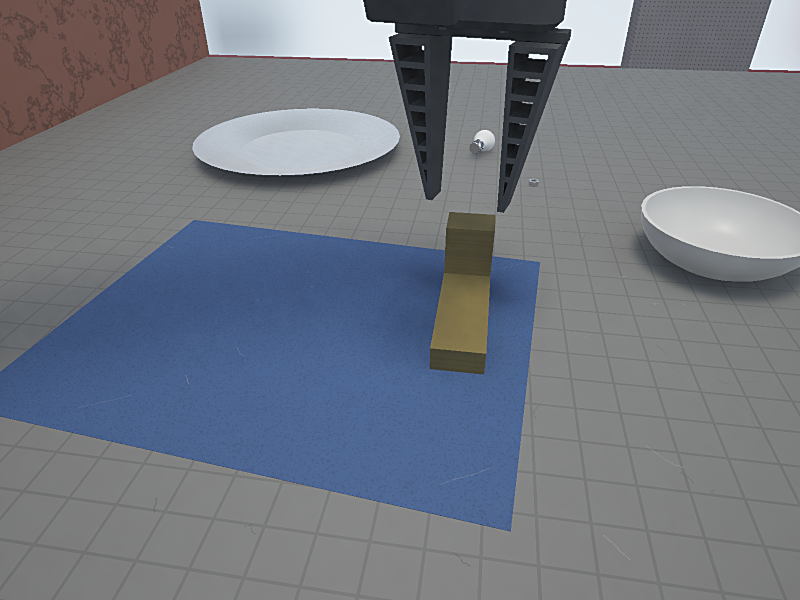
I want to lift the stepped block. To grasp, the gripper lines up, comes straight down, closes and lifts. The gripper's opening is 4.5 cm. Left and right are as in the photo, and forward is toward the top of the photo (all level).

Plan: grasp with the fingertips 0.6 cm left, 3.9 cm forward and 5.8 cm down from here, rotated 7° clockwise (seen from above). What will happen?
A finger hits the stepped block on the way in.
